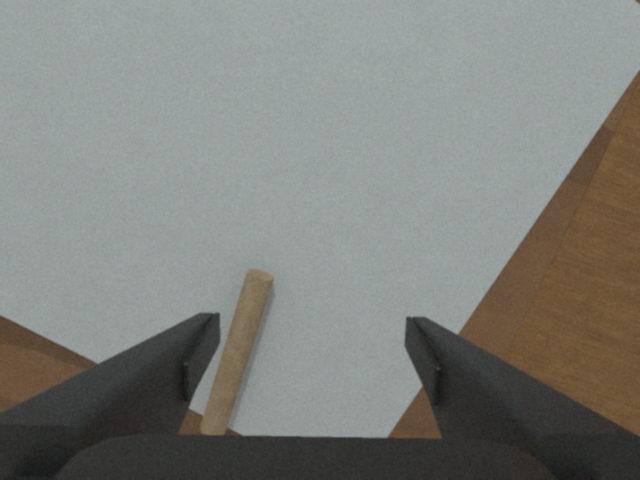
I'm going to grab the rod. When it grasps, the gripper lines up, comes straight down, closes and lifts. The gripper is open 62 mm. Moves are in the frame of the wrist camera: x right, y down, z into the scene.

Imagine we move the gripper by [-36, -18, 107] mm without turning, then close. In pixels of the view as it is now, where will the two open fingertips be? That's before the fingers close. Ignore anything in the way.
[203, 258] and [307, 260]

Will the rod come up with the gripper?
No

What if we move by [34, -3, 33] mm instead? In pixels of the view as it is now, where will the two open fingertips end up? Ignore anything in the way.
[322, 302] and [470, 305]

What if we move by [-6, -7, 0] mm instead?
[203, 307] and [388, 310]
